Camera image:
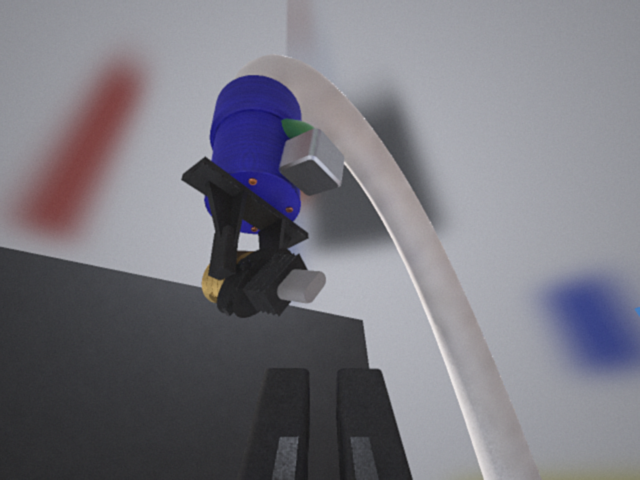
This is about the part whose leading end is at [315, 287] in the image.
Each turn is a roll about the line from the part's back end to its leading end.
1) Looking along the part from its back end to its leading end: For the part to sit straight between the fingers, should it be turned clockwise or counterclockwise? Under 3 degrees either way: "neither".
Clockwise
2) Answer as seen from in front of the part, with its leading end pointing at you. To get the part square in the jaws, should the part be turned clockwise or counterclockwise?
Counterclockwise
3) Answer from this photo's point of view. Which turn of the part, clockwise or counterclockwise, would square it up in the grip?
Counterclockwise
